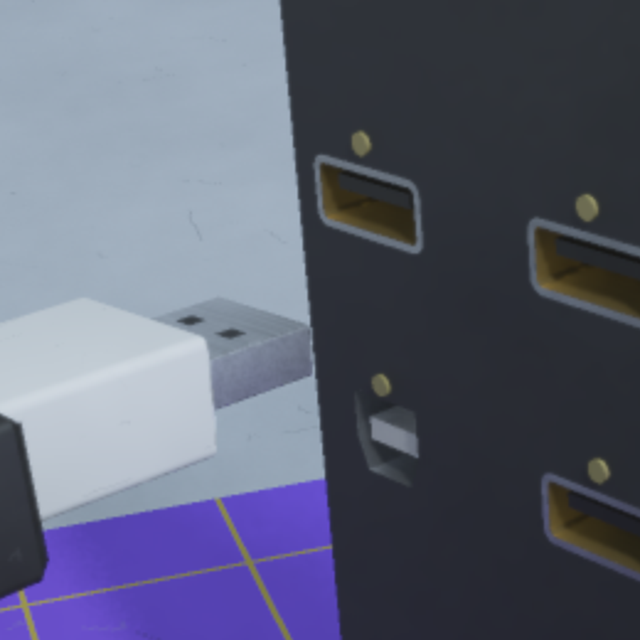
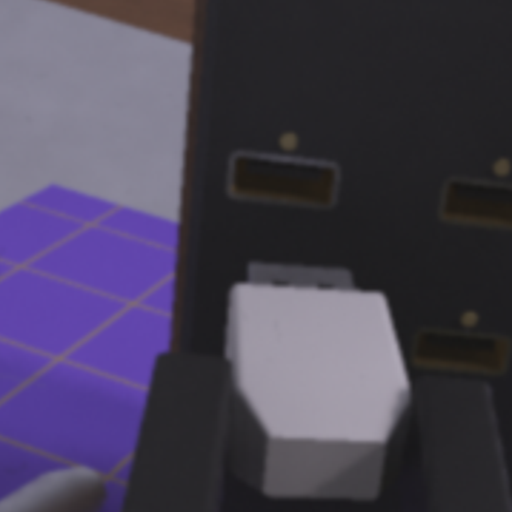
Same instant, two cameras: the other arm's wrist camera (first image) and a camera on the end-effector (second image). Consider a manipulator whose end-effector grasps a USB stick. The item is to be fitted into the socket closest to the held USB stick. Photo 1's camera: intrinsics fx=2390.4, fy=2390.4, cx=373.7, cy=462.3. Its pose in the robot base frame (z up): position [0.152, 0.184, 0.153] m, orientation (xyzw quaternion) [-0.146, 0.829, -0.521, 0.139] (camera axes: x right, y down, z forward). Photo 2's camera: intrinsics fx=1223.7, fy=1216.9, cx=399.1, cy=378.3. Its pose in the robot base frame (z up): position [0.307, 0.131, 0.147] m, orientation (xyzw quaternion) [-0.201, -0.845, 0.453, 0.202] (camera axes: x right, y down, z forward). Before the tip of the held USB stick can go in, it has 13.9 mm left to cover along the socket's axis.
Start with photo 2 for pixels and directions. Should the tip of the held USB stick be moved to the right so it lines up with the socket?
no
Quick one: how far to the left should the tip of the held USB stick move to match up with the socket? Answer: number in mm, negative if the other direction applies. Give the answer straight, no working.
1.5
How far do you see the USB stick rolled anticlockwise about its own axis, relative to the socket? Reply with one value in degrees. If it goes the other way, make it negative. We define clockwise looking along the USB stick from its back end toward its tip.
1
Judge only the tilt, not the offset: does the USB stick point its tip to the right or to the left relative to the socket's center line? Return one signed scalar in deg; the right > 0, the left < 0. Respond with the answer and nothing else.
-3
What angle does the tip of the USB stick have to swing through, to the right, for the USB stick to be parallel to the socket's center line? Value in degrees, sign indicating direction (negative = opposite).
3
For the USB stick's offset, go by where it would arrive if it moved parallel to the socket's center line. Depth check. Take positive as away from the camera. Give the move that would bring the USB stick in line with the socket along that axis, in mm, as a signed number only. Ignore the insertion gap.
-7.4
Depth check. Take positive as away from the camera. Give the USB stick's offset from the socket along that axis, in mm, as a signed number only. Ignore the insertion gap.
+7.4
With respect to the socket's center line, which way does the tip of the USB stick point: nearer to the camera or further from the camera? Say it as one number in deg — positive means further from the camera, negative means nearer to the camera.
2
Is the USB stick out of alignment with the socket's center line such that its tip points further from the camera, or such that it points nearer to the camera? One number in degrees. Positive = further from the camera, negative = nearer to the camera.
2
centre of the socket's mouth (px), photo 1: [367, 203]
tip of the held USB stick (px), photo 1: [266, 334]
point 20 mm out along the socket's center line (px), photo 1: [180, 268]
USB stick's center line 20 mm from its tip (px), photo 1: [70, 401]
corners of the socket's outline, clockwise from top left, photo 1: [319, 160], [413, 189], [417, 247], [324, 217]
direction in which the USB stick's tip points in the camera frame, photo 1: [0.74, -0.30, 0.60]
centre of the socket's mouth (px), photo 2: [283, 180]
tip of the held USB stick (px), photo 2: [298, 282]
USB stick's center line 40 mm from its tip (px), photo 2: [323, 464]
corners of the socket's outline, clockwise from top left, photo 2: [235, 155], [336, 167], [330, 205], [231, 193]
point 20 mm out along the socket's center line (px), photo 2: [284, 248]
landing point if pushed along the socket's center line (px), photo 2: [296, 233]
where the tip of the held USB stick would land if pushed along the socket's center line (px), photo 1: [392, 287]
